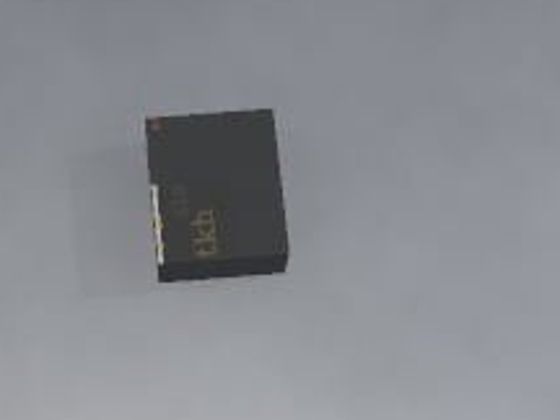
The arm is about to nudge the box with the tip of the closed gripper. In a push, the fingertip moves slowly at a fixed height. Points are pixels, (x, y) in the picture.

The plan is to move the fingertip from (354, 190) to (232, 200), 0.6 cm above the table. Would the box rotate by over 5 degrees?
No.

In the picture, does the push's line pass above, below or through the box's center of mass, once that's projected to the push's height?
Through it

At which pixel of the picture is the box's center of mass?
(215, 196)

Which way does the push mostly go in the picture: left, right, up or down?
left
